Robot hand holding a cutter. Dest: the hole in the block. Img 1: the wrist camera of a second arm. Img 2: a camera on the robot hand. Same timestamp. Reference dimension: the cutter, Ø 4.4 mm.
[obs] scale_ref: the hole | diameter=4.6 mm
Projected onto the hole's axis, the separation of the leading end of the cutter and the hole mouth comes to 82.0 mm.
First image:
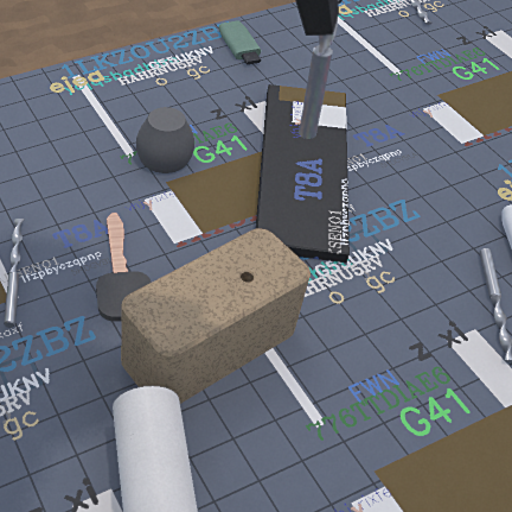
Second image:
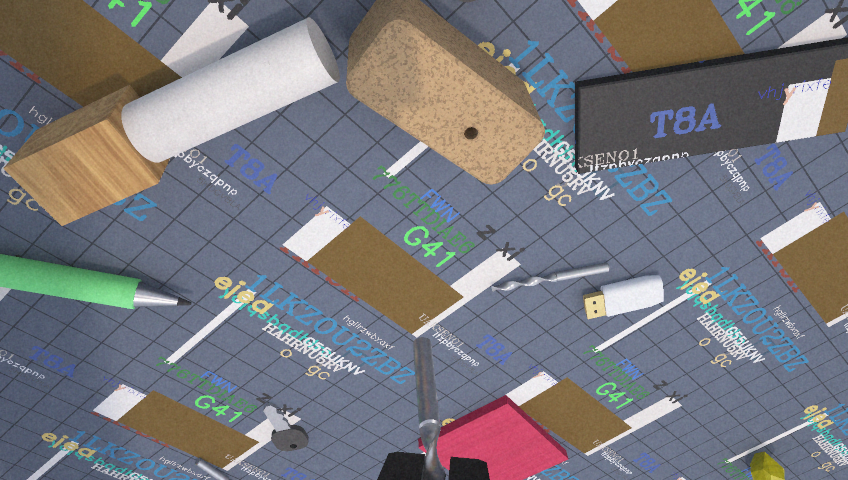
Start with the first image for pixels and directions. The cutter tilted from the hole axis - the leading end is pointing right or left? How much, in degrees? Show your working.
Leading end at (307, 134)
20 mm back along its center line: (320, 65)
If it were straight, that would be at (323, 66)
The difference has a component of 3.2 px left
At about 4.47 px/mm, that's 3.2 / 4.47 = 0.7 mm
Its back end leans asin(0.7 / 20) = 2° that way, so its leading end points right
Answer: right, 2°
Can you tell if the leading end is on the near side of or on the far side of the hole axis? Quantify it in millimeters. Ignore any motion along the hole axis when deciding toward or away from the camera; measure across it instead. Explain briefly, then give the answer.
The first image: leading end at (307, 134), hole at (247, 276)
The second image: leading end at (421, 342), hole at (471, 134)
Let g be the gap along the axis, d the offset away from the first image's camera, and s the offset to the right in the first image
s ≈ 8.3 mm
In the first image it looks 36.9 mm out along the axis: 0.65 g + 0.76 d - 0.02 s = 36.9
In the second image it looks -23.1 mm across the axis (right is positive): 0.98 d - 0.22 s = -23.1
Solving: g = 82.4 mm, d = -21.7 mm
Answer: near side, 21.7 mm
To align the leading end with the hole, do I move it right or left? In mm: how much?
left, 8.3 mm
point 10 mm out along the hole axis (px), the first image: (251, 256)
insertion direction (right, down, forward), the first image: [-0.02, 0.66, 0.75]
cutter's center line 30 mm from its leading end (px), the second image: (432, 452)
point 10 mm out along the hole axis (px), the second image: (475, 149)
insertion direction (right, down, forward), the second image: [-0.07, -0.61, 0.79]
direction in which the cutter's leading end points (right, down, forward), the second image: [-0.08, -0.58, 0.81]
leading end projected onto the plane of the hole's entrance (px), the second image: (406, 160)
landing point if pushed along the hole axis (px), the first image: (261, 331)
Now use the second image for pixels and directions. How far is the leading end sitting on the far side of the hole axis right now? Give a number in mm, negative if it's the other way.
5.7
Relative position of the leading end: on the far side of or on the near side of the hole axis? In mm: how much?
far side, 5.7 mm
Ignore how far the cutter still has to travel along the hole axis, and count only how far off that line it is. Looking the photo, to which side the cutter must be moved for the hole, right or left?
Right
